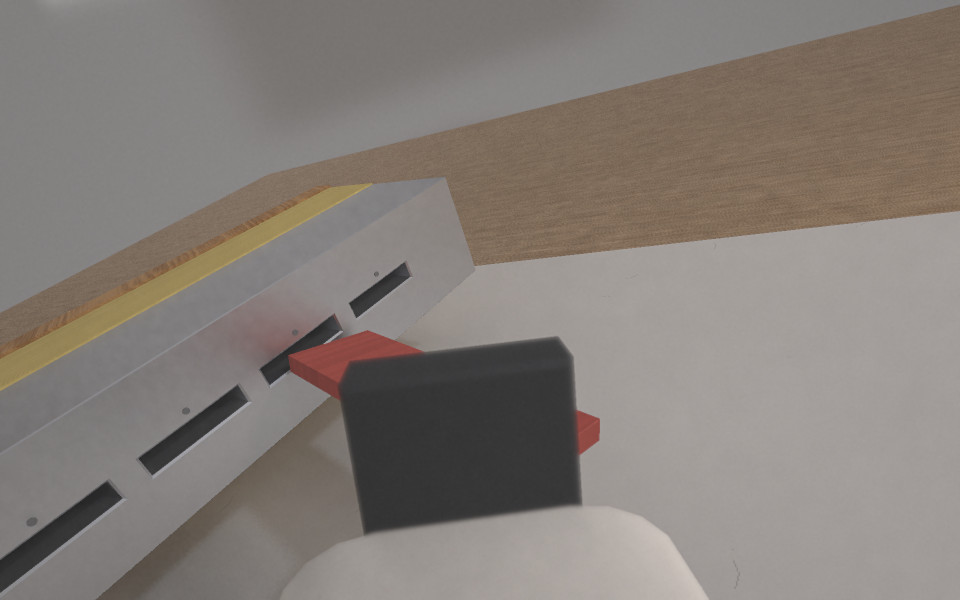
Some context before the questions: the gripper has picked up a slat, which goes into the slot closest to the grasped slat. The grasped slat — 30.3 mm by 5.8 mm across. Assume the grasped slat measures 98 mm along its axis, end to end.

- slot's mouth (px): (303, 348)
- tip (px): (330, 349)
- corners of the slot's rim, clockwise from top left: (260, 369), (333, 315), (341, 330), (270, 385)
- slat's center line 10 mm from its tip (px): (346, 356)
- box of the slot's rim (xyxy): [260, 315, 341, 385]
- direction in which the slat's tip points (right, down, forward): [-0.71, -0.17, 0.68]
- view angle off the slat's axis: 33°
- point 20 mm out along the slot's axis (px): (339, 357)
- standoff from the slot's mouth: 4 mm
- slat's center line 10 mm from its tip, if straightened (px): (348, 353)
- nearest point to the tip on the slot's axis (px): (311, 350)
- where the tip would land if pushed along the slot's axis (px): (323, 348)

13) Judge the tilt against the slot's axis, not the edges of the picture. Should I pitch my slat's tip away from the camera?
No.

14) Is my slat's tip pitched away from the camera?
Yes.

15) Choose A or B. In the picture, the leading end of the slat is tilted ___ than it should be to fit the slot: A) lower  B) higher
B

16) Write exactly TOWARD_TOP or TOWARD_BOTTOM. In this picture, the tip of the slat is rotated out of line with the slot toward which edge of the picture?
TOWARD_TOP

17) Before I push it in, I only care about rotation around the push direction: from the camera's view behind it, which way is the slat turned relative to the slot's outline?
Clockwise

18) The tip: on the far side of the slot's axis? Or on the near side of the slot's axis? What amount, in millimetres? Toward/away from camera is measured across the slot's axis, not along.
far side, 8 mm

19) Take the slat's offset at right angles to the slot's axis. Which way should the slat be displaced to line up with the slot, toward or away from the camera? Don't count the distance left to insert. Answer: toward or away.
toward
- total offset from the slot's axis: 8 mm
